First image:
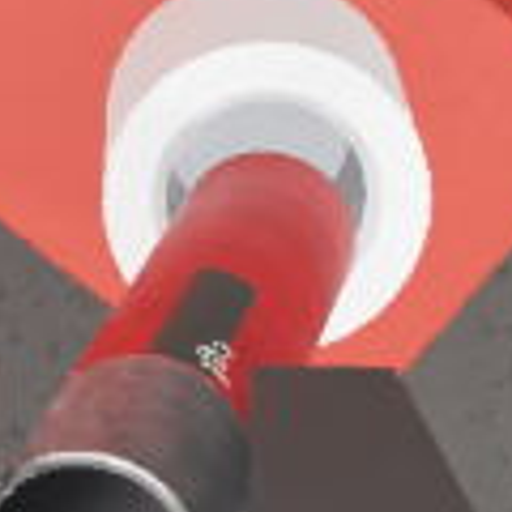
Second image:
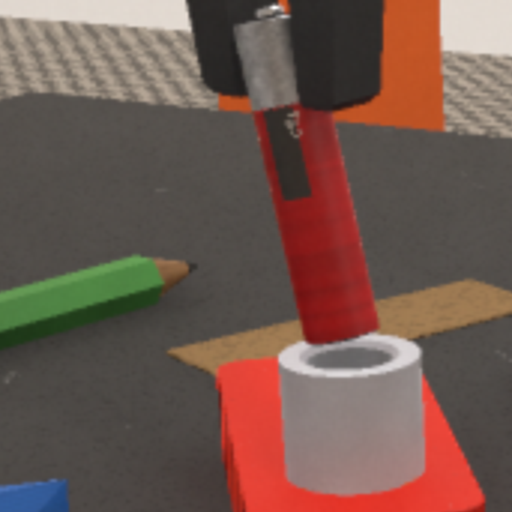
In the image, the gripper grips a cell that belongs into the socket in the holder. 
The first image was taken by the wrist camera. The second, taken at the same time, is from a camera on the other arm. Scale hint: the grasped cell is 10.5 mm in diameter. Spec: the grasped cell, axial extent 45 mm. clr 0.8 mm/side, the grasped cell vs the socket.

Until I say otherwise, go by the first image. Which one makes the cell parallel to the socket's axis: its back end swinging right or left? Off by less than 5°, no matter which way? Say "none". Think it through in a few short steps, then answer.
Leading end at (269, 234)
30 mm back along its center line: (157, 438)
If it were straight, that would be at (297, 442)
The difference has a component of 139.2 px left
At about 20.56 px/mm, that's 139.2 / 20.56 = 6.8 mm
Its back end leans asin(6.8 / 30) = 13° that way, so its leading end points right
=> right
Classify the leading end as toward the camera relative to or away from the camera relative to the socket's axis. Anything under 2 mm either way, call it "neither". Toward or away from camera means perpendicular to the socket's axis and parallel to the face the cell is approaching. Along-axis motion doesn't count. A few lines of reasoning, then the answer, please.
The first image: leading end at (269, 234), socket at (266, 200)
The second image: leading end at (343, 336), socket at (349, 354)
Let g be the gap along the axis, d the offset away from the first image's camera, and s the offset to the right in the first image
s ≈ -0.1 mm
In the first image it looks 2.0 mm out along the axis: 0.33 g + 0.95 d = 2.0
In the second image it looks 2.5 mm out along the axis: 0.95 g - 0.24 d - 0.18 s = 2.5
Solving: g = 2.9 mm, d = 1.1 mm
=> neither
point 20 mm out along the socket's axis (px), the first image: (283, 323)
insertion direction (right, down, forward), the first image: [0.00, -0.19, 0.98]
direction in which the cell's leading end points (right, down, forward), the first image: [0.23, -0.19, 0.95]
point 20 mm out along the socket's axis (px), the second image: (341, 213)
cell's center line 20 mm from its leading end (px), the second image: (310, 193)
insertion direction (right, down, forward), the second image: [0.01, 0.94, 0.34]
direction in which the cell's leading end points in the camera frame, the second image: [0.19, 0.96, 0.20]
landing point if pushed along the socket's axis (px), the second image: (344, 356)
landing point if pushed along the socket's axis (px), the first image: (267, 218)
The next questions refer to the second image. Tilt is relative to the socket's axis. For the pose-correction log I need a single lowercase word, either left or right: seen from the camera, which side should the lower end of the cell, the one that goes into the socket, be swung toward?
left
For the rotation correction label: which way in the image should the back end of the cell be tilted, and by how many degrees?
Right, 9°
